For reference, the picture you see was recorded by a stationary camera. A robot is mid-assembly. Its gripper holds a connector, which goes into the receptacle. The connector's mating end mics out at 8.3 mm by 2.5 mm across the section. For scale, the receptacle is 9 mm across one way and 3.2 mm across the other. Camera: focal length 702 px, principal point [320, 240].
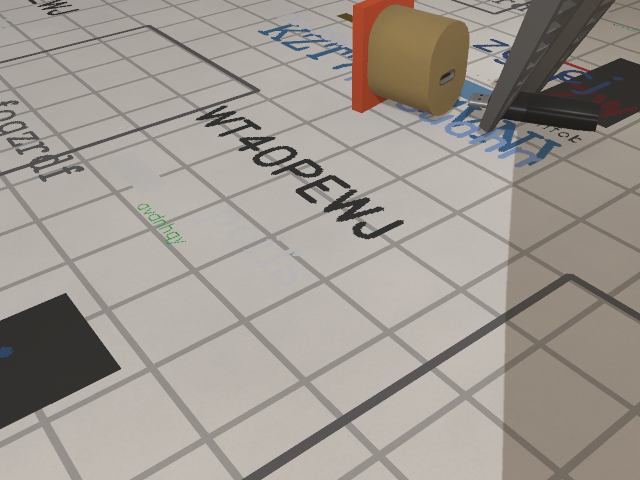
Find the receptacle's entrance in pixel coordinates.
[447, 77]
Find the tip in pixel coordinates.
[470, 99]
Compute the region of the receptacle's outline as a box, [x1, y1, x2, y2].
[440, 70, 454, 84]
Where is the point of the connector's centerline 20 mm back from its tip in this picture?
[527, 107]
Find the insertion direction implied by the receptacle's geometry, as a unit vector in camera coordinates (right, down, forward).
[-0.74, -0.39, 0.55]
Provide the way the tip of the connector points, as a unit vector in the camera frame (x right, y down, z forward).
[-0.92, -0.21, 0.32]
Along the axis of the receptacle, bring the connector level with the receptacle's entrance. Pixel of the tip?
[451, 92]
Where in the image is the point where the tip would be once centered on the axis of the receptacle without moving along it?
[467, 83]
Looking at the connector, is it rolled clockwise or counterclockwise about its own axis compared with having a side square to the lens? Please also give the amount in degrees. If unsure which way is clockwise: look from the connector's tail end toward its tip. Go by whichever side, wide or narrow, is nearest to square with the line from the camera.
Counterclockwise, 24°
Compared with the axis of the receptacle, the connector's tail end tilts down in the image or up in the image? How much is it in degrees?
Up, 9°
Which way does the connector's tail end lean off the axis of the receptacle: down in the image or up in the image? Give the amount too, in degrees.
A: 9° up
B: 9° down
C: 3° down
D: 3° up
A
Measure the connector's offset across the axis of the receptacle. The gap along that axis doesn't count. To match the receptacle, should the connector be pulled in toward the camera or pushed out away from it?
Pulled in
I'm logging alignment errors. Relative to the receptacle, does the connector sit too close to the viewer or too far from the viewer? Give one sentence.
It sits too far from the viewer.
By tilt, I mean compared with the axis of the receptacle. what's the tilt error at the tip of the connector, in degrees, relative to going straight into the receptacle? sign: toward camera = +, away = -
+17°
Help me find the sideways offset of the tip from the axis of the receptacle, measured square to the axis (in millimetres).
8 mm
